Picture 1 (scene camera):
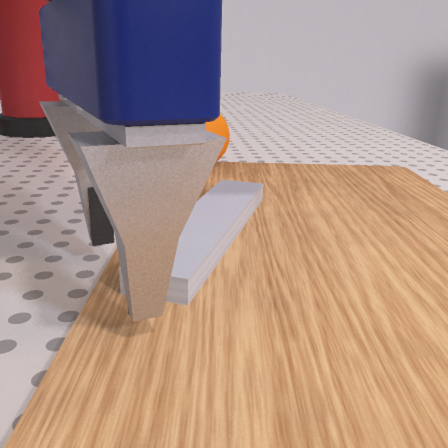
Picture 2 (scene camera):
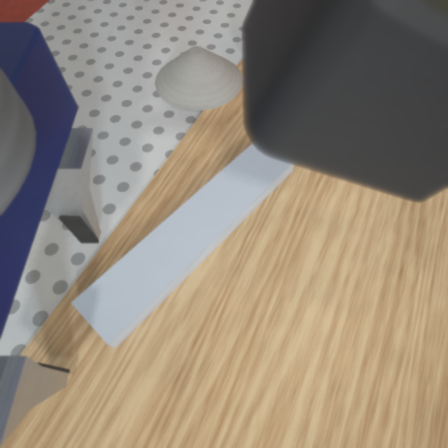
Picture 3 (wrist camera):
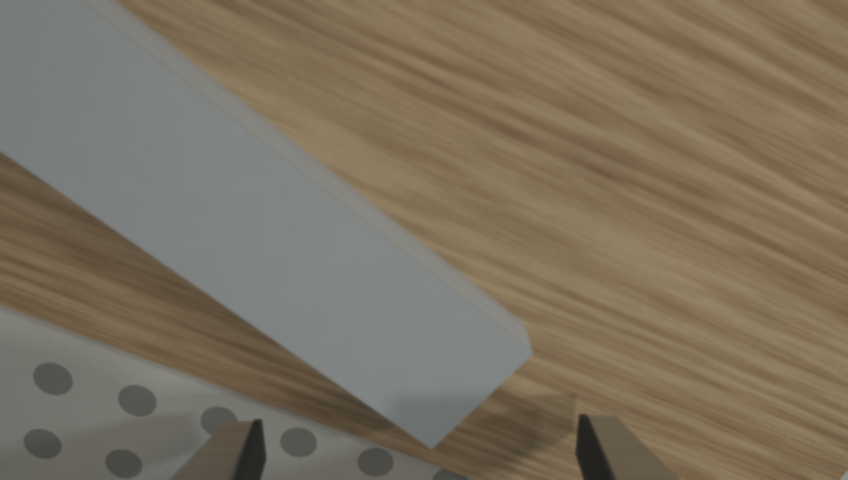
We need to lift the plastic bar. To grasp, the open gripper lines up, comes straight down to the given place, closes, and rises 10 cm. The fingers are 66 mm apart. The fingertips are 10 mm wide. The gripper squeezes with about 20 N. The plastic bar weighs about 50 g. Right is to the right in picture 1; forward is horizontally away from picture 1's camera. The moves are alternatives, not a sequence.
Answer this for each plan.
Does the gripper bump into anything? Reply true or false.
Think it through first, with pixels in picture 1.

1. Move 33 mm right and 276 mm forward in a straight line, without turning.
Path of the gripper's tip: [120, 272] to [212, 148]
Height above the table: 9 mm to 9 mm
After 19 mm, a finger hits the plastic bar at [168, 276].
Answer: true

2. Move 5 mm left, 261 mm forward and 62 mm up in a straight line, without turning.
Path of the gripper's tip: [120, 272] to [171, 82]
Height above the table: 9 mm to 71 mm
Nothing is in the way.
Answer: false

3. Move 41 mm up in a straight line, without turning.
Path of the gripper's tip: [120, 272] to [114, 178]
Height above the table: 9 mm to 49 mm
Nothing is in the way.
Answer: false

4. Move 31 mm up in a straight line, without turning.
Path of the gripper's tip: [120, 272] to [116, 201]
Height above the table: 9 mm to 40 mm
Nothing is in the way.
Answer: false
